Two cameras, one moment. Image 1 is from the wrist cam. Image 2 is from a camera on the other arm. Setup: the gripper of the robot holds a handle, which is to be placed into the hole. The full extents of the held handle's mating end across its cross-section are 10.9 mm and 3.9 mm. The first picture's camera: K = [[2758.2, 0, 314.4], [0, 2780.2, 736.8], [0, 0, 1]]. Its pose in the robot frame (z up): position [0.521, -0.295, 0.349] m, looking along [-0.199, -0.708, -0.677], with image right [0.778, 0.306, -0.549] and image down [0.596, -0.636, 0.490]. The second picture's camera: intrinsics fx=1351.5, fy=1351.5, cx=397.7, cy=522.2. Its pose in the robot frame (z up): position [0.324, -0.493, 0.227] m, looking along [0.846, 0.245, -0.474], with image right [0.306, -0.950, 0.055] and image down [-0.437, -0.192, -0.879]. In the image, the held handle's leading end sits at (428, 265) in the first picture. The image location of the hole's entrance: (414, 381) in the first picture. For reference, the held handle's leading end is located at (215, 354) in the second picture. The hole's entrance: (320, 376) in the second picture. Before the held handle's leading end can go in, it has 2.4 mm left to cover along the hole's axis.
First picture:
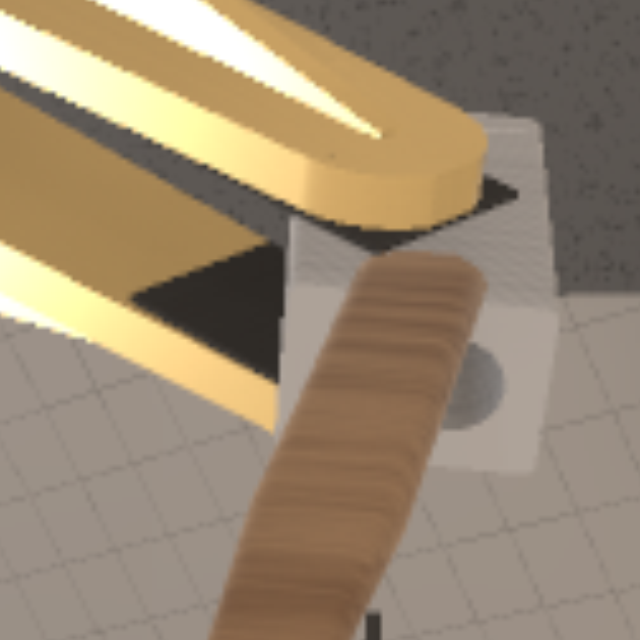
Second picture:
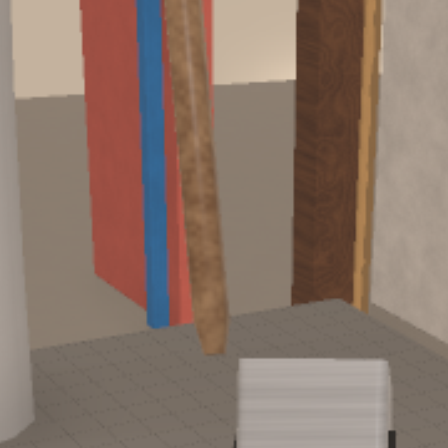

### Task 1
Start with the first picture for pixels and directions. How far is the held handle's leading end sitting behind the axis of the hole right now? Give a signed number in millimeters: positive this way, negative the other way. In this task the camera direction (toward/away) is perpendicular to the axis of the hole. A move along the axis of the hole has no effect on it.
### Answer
-12.2

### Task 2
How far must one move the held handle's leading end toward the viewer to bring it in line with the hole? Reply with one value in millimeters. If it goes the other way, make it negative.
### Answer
-12.2

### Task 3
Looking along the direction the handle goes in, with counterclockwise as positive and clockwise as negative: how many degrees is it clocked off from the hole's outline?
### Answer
5°

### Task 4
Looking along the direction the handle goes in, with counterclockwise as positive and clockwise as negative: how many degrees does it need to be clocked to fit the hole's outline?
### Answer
-5°

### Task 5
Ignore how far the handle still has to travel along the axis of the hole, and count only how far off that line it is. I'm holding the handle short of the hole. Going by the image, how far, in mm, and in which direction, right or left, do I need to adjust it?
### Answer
1.3 mm, left

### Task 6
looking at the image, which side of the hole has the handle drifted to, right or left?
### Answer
right

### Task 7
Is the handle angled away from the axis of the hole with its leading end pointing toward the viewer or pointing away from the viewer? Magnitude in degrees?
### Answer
Away, 6°
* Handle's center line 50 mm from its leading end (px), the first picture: (325, 521)
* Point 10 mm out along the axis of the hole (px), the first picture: (415, 439)
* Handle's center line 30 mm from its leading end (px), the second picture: (191, 90)
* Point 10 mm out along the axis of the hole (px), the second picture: (322, 291)
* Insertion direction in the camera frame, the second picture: [-0.01, 1.00, -0.06]
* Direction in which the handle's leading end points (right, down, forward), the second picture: [0.08, 0.99, 0.10]
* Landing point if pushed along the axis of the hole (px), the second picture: (214, 375)
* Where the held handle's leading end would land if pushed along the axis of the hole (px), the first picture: (427, 252)

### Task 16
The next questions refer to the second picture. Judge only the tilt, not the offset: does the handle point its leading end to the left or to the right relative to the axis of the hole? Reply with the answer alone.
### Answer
Right

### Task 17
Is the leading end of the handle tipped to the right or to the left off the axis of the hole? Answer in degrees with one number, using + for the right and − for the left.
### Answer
6

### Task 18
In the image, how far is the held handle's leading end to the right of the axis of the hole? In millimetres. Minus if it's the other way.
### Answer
-12.2

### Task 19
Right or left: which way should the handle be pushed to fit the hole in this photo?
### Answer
It should be pushed to the right.
